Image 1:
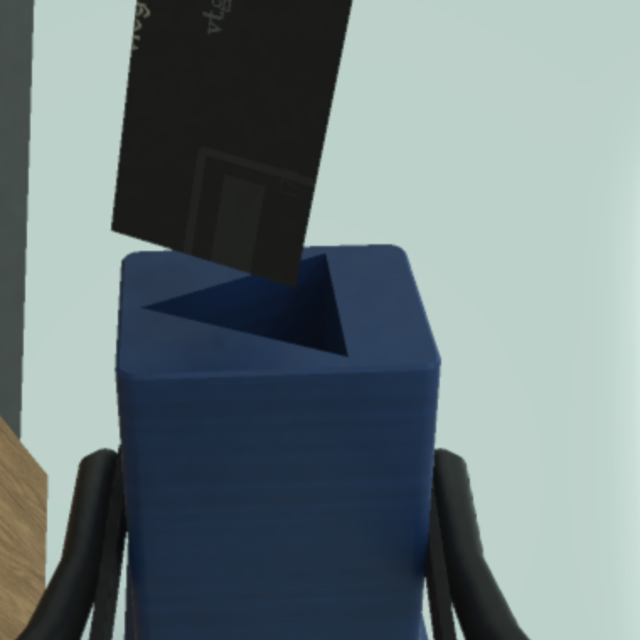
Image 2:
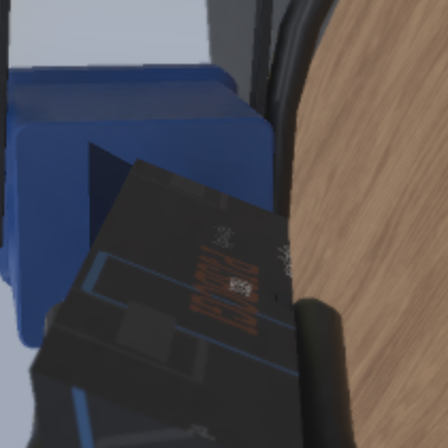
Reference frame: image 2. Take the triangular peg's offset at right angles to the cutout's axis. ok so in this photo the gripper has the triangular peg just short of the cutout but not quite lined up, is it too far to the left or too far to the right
too far to the right
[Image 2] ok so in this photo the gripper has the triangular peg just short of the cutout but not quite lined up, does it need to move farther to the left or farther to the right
farther to the left
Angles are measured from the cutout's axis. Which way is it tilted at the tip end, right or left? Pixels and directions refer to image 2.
right
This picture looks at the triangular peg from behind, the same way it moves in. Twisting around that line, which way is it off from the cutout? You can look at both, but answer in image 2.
Counterclockwise.
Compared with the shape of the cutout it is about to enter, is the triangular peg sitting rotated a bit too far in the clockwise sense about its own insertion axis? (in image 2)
No
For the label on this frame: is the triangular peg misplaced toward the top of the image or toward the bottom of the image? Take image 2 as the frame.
Top
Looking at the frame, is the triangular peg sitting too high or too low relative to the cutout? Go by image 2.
Too high
